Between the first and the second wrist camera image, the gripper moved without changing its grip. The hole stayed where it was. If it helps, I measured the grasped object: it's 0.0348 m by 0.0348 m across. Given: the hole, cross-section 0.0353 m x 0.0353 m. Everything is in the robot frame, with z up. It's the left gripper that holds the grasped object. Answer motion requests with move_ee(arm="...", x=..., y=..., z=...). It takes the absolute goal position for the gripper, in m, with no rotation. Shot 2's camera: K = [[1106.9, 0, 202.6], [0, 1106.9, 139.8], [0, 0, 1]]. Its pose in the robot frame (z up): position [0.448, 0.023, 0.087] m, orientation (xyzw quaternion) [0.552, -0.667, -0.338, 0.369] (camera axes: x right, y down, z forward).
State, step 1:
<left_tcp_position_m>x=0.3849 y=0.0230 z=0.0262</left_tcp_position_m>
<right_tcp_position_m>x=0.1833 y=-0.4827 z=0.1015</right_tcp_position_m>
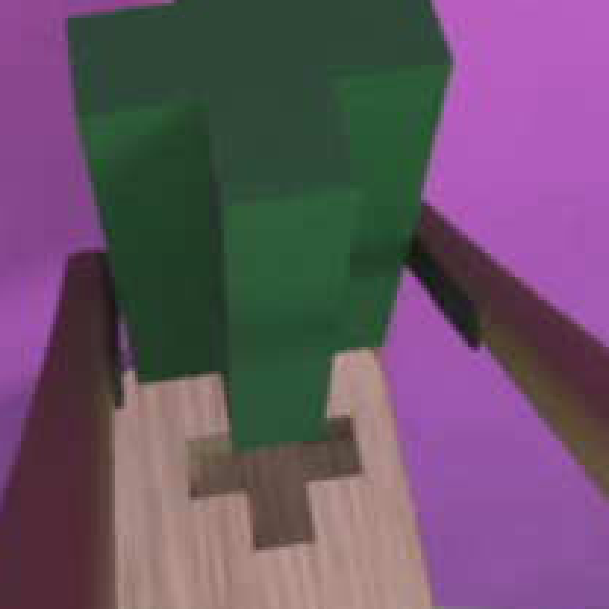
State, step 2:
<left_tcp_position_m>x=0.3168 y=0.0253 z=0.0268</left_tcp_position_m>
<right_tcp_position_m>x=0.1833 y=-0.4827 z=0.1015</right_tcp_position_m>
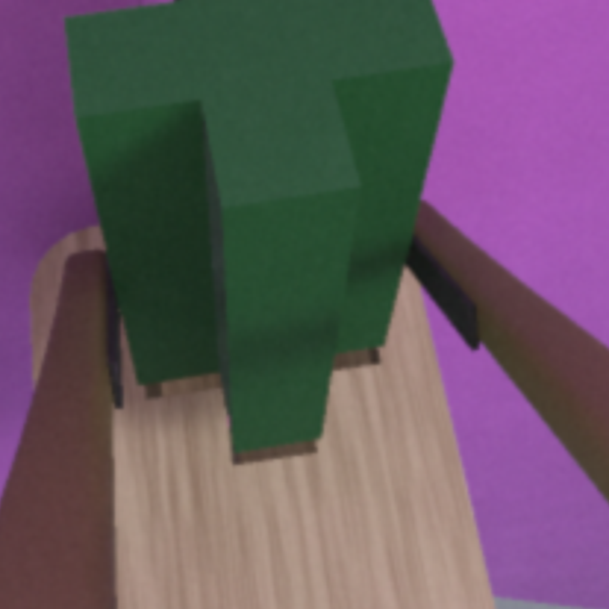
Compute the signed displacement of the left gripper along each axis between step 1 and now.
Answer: x=-0.0681 y=0.0023 z=0.0006
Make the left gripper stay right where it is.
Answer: move_ee(arm="left", x=0.3168, y=0.0253, z=0.0268)
